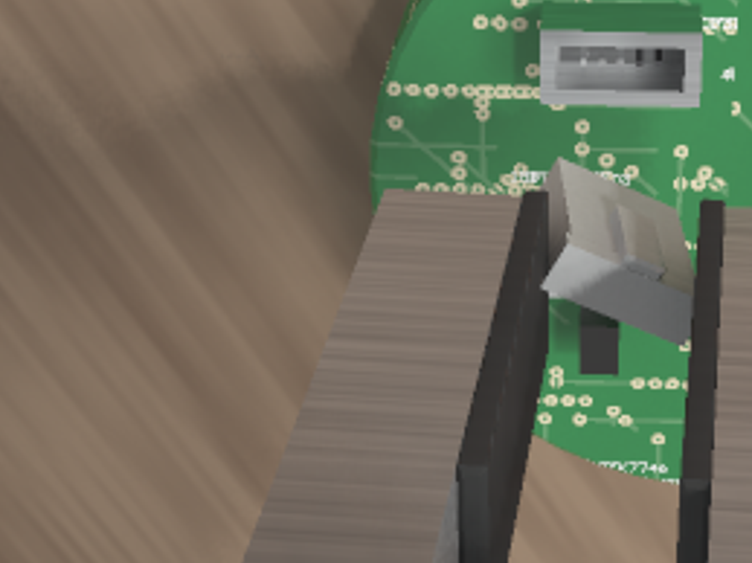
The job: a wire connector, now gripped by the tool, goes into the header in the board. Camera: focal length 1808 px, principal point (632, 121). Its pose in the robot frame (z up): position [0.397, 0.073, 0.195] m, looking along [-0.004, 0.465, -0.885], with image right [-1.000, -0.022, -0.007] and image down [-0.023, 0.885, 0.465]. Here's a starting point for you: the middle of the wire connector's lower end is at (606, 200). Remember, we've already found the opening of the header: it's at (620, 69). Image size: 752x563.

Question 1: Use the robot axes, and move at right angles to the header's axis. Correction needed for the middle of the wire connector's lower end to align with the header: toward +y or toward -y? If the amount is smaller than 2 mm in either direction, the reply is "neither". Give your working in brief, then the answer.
Move to the right ≈ 1.0 mm, along [-1.00, 0.01, 0.00]
Move further from the camera ≈ -2.5 mm, along [0.01, 1.00, 0.00]
y: 1.0 × 0.01 + -2.5 × 1.0 = -2.5 mm
Final answer: -y
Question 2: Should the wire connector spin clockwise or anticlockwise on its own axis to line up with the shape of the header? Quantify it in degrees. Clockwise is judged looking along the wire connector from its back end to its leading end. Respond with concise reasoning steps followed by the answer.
Across its leading end, its midline runs from (546, 174) to (664, 225)
Matched to the header, that would run from (538, 202) to (673, 197)
So it's rolled about 29° clockwise
Final answer: 29° anticlockwise
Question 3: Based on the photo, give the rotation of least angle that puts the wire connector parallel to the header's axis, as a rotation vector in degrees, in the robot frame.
[0, 7, 0]
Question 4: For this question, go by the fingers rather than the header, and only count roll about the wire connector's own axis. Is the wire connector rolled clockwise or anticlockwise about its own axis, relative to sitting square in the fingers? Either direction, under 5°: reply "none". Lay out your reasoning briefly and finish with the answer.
Across its leading end, its midline runs from (546, 174) to (664, 225)
Square in the fingers, that would run from (538, 202) to (673, 197)
So it's rolled about 29° clockwise
Final answer: Clockwise
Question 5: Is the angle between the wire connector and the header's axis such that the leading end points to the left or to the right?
Left
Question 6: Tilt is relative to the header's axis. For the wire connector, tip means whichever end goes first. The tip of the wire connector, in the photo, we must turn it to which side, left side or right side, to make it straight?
right
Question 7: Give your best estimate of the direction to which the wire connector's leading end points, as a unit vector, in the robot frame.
[0.12, 0.00, -0.99]
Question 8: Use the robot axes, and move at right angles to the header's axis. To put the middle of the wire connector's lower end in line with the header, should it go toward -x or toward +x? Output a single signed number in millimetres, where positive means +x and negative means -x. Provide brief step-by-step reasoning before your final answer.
Move to the right ≈ 1.0 mm, along [-1.00, 0.01, 0.00]
Move further from the camera ≈ -2.5 mm, along [0.01, 1.00, 0.00]
x: 1.0 × -1.0 + -2.5 × 0.01 = -1.0 mm
Final answer: -1.0
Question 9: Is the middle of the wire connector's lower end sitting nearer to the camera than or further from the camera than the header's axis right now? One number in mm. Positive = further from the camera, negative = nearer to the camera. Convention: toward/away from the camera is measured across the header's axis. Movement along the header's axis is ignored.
2.5
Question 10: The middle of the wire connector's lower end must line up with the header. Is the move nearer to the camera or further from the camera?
Nearer
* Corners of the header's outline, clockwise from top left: (556, 45), (685, 48), (683, 92), (556, 89)
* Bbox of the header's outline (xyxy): [556, 45, 685, 92]
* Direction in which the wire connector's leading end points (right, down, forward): [-0.12, -0.46, 0.88]
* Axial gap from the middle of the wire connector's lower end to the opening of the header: 23.5 mm
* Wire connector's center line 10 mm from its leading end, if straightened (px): (604, 255)
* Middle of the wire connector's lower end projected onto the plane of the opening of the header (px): (610, 89)
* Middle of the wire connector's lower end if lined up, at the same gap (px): (617, 177)
